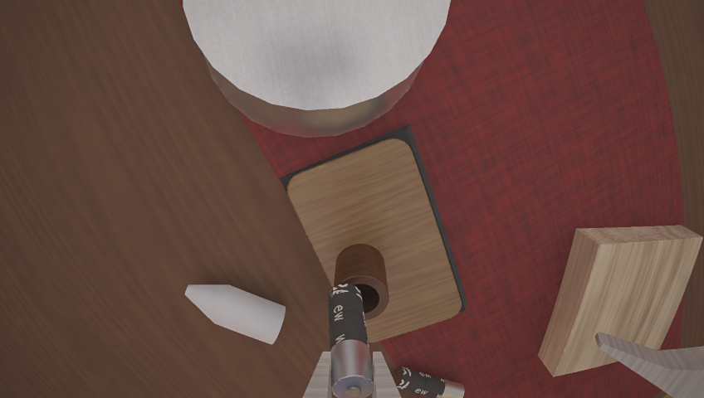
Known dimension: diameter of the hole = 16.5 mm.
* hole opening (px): (360, 299)
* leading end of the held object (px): (344, 296)
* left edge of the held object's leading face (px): (328, 297)
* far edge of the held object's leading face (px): (344, 309)
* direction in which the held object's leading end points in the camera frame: [-0.07, -0.42, 0.90]
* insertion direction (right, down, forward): [0.01, -0.35, 0.93]
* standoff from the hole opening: 5 mm
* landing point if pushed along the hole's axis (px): (345, 290)
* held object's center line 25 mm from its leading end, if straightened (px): (343, 334)
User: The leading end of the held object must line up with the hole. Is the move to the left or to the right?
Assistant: right
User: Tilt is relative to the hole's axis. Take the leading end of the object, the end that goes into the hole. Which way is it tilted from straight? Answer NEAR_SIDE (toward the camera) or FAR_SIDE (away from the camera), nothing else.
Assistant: NEAR_SIDE
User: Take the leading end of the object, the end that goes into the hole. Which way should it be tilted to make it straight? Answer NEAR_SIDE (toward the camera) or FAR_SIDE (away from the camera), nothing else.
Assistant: FAR_SIDE
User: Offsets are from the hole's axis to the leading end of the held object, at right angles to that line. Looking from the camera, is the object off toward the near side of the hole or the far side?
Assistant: Near side
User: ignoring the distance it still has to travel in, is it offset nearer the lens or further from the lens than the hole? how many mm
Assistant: nearer the lens, 5 mm
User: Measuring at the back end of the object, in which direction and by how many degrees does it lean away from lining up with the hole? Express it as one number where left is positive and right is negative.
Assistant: -4°
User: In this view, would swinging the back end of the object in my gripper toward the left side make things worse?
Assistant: No
